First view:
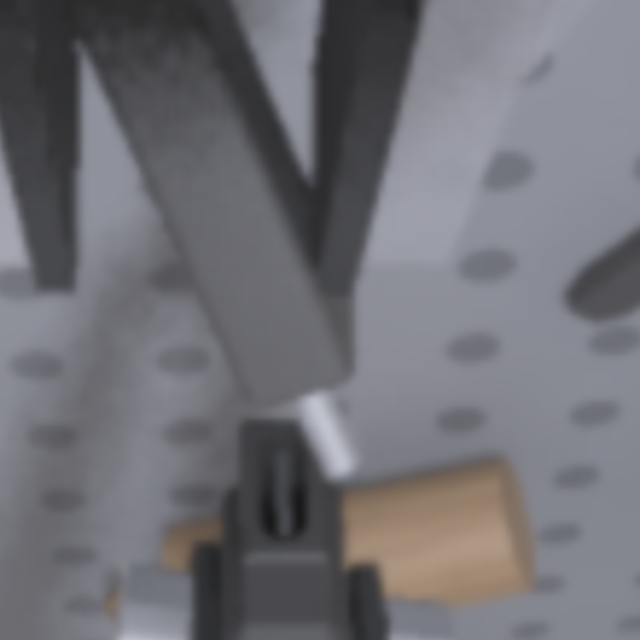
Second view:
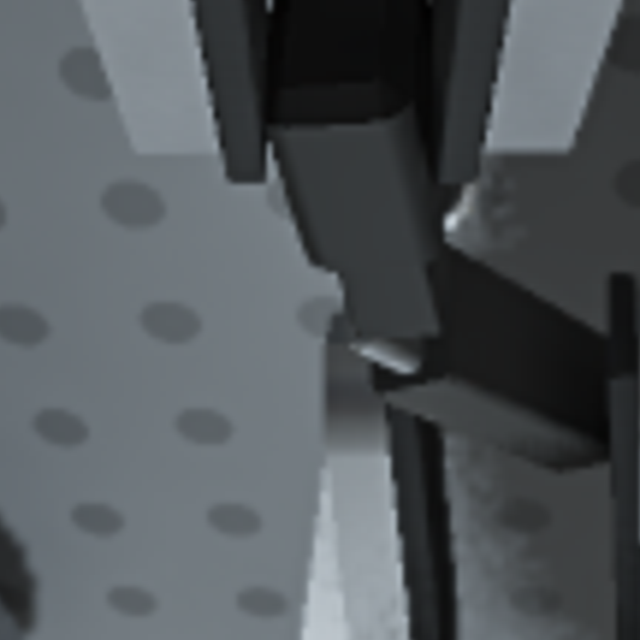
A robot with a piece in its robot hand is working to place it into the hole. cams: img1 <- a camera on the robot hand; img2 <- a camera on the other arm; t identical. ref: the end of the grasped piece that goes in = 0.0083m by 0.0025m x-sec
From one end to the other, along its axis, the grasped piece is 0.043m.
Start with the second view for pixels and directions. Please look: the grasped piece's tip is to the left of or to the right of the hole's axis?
left

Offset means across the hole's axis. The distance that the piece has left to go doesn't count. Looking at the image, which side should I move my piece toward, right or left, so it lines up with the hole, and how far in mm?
Right, 3.5 mm

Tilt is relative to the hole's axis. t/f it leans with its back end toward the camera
false

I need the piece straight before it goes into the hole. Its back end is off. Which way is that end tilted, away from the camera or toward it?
Away from the camera.

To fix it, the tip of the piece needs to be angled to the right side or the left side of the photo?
It needs to be angled to the right side.

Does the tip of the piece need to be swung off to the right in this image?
Yes.

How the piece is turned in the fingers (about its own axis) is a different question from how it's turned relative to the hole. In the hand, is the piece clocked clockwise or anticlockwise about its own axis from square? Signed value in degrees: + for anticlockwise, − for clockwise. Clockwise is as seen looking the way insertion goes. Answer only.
-4

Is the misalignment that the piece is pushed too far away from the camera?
Yes

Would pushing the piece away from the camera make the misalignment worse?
Yes
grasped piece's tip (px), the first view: [343, 439]
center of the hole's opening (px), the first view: [282, 485]
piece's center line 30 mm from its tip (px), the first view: [162, 27]
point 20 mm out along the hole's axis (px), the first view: [279, 277]
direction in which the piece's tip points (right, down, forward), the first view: [0.37, 0.84, 0.40]
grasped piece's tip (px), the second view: [356, 291]
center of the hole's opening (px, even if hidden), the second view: [405, 269]
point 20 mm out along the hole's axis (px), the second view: [448, 432]
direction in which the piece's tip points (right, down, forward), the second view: [-0.49, -0.34, -0.80]
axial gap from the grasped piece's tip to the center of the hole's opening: 3.4 mm
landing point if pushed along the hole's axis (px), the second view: [347, 260]
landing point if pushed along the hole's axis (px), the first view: [342, 471]

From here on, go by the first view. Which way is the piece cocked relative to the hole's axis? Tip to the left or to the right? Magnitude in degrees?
right, 20°

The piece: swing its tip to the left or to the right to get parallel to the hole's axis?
left
